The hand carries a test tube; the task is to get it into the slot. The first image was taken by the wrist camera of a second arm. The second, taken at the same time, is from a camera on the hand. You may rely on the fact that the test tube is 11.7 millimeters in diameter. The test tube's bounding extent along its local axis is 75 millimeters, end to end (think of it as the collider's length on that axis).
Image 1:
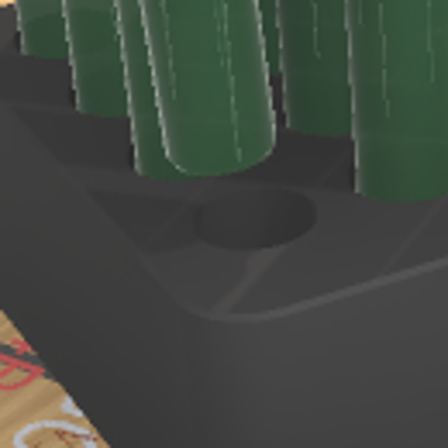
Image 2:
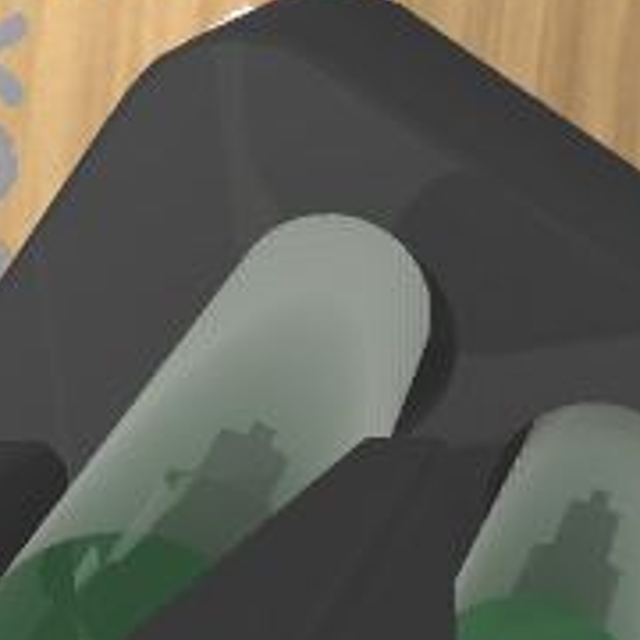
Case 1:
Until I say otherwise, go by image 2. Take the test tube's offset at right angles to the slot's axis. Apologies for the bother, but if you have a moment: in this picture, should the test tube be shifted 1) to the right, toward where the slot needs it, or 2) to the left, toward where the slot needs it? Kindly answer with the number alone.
2

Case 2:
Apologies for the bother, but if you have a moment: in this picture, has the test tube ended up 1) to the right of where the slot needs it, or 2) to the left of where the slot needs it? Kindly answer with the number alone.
1

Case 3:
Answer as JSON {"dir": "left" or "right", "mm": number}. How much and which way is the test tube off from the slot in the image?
{"dir": "right", "mm": 0.8}

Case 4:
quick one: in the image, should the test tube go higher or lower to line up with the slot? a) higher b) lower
b

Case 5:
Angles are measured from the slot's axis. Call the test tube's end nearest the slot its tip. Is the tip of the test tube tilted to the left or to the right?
The tip is tilted to the left.
